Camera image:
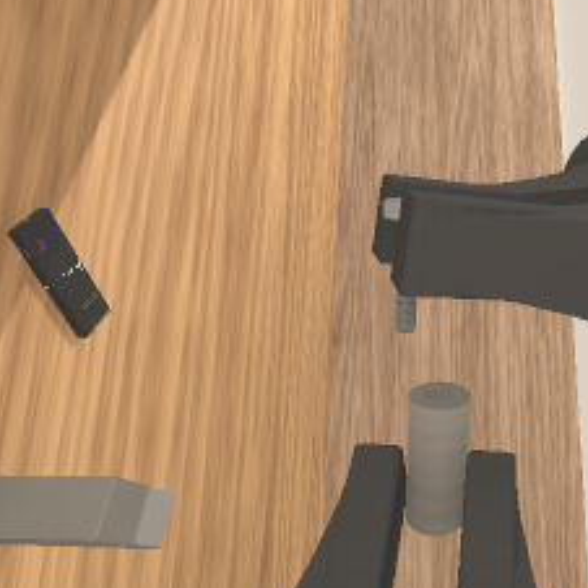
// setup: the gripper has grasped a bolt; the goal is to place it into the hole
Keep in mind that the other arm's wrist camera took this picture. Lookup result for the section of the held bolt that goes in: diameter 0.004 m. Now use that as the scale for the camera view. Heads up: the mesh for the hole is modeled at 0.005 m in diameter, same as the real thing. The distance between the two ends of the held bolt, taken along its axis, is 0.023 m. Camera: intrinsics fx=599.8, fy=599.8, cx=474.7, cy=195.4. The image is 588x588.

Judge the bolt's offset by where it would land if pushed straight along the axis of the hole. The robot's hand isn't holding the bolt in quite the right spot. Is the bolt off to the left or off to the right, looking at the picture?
It's off to the left.
